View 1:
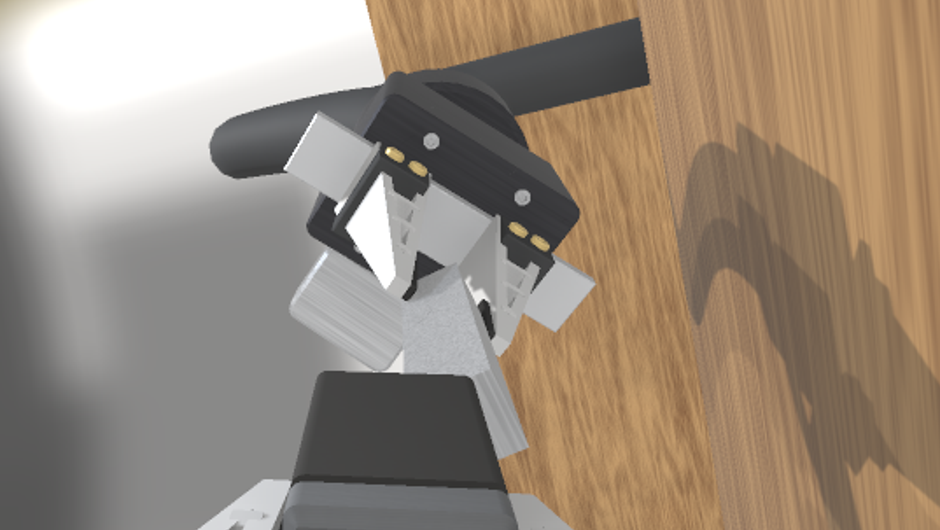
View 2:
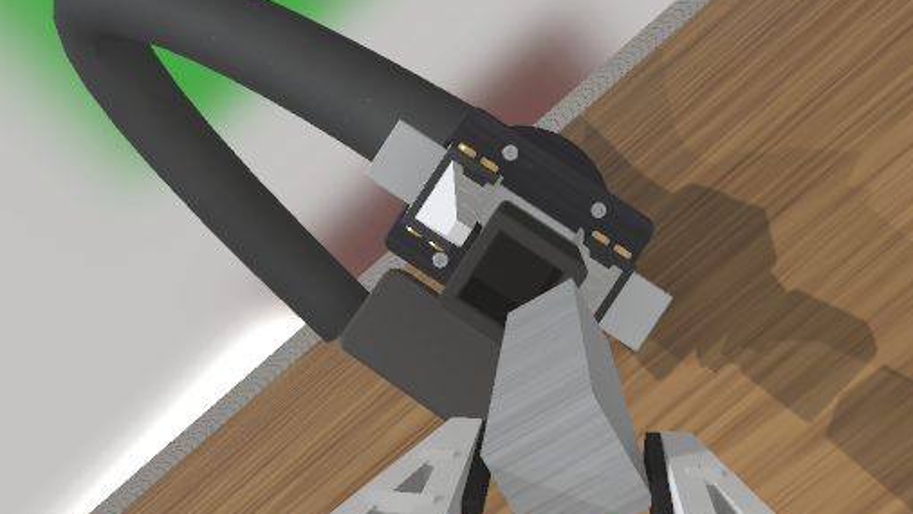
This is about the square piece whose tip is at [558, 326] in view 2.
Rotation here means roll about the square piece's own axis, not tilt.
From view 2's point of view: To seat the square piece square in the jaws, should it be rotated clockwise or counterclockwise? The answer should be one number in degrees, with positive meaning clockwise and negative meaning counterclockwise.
32

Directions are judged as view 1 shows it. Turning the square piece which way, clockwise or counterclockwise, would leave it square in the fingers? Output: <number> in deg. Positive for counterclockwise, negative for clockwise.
32

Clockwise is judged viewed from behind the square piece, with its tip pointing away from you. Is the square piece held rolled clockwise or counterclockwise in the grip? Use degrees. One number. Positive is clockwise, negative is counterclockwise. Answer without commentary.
-32
